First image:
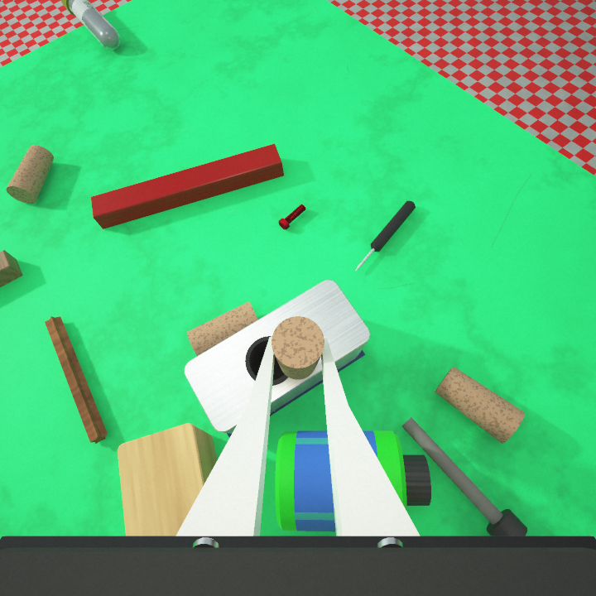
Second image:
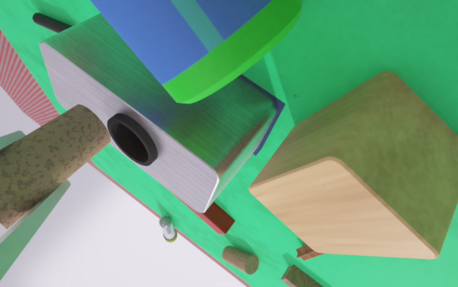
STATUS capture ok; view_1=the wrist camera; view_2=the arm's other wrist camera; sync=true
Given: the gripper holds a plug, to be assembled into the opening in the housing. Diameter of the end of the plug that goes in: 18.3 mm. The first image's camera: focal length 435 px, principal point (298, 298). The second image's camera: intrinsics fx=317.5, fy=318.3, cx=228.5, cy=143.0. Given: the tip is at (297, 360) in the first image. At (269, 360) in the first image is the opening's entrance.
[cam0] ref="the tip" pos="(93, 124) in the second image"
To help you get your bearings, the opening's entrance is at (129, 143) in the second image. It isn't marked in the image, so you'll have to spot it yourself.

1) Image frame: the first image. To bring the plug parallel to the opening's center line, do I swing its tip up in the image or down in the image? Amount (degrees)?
0.0°

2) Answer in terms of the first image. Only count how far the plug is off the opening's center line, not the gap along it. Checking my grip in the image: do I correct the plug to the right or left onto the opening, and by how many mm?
Left, 13.2 mm

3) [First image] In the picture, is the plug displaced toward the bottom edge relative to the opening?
Yes

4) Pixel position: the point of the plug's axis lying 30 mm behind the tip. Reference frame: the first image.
(297, 347)

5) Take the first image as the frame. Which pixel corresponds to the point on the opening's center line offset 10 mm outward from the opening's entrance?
(268, 356)

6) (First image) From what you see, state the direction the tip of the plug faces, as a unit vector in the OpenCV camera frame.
[0.00, 0.31, 0.95]

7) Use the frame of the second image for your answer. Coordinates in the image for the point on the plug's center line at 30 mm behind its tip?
(13, 182)

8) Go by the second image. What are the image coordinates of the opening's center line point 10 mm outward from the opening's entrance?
(109, 159)

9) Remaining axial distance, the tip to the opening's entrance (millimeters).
6.6 mm

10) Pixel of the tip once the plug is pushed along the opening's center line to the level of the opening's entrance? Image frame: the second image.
(107, 114)

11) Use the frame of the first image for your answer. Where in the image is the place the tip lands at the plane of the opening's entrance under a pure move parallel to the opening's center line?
(297, 363)

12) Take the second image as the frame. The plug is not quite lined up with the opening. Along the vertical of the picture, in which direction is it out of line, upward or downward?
Upward

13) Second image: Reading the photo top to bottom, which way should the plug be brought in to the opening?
Toward the bottom
